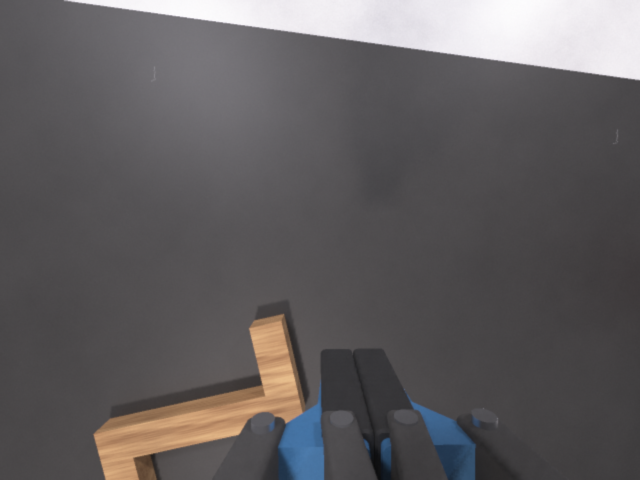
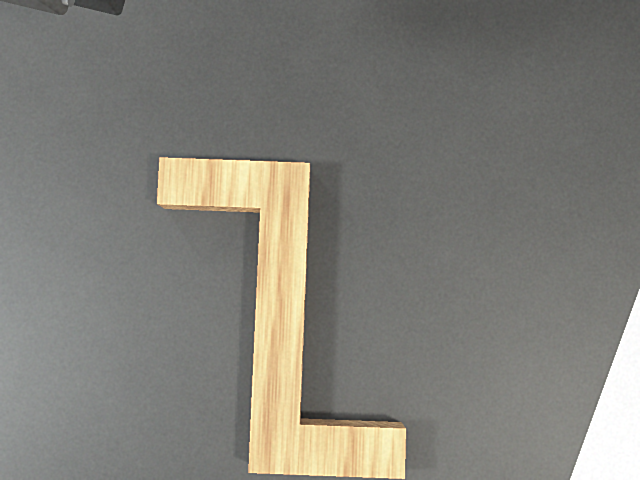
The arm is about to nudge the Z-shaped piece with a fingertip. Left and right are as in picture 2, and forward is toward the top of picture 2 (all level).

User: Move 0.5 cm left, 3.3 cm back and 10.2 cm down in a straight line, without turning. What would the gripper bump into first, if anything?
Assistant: The Z-shaped piece
